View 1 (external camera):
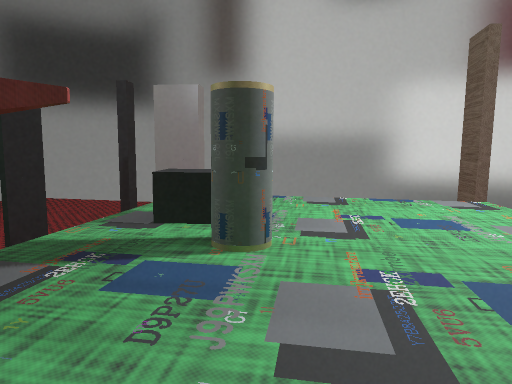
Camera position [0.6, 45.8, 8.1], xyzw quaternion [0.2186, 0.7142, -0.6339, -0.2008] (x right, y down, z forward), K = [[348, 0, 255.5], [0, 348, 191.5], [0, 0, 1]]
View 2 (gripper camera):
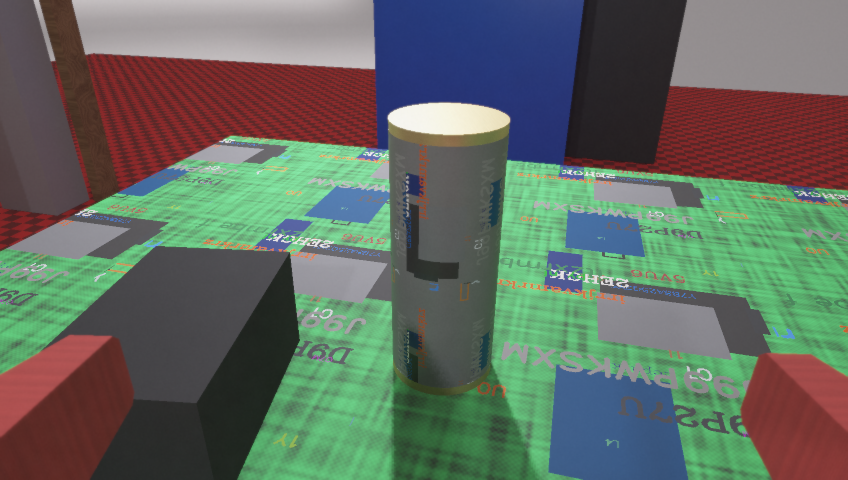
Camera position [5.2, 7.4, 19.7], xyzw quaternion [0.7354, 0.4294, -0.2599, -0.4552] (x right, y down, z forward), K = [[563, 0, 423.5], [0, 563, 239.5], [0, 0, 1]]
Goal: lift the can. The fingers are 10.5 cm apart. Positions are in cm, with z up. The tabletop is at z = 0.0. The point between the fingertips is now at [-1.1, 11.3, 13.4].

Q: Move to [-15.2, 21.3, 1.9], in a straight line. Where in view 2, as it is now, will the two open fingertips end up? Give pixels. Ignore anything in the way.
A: [358, 326] and [555, 331]

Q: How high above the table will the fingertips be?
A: 1.9 cm

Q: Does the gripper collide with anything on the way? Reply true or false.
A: true
